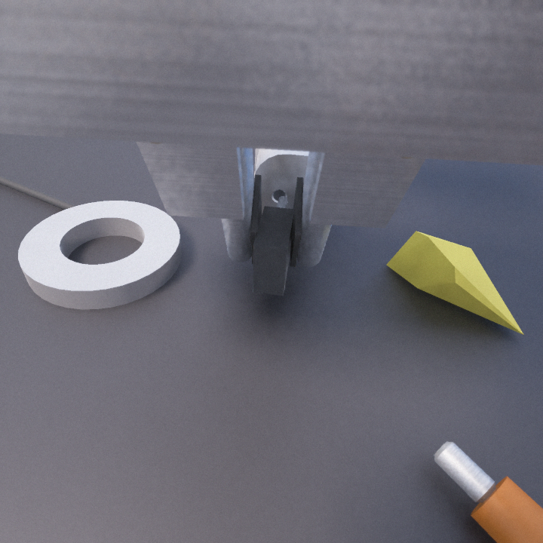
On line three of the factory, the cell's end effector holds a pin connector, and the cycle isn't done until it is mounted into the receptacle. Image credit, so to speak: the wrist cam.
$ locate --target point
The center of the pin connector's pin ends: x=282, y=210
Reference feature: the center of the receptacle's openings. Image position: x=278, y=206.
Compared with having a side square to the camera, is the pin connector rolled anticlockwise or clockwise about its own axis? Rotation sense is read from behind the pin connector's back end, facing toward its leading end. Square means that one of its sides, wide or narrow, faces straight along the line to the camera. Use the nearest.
Anticlockwise

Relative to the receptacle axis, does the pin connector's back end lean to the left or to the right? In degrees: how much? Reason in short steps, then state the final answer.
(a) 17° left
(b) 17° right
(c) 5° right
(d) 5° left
Leading end at x=282, y=210
30 mm back along its center line: x=270, y=266
If it were straight, that would be at x=280, y=267
The difference has a component of 9.9 px to the left
At about 3.6 px/mm, that's 9.9 / 3.6 = 2.8 mm
Its back end leans asin(2.8 / 30) = 5° that way, so its leading end points to the right
Final answer: d

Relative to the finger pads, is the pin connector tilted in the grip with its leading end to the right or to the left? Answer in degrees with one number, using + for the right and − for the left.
5
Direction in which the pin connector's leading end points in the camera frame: [0.13, -0.64, 0.76]
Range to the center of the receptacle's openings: 13.3 cm
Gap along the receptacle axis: 2.6 mm
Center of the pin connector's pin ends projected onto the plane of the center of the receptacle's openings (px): x=282, y=206
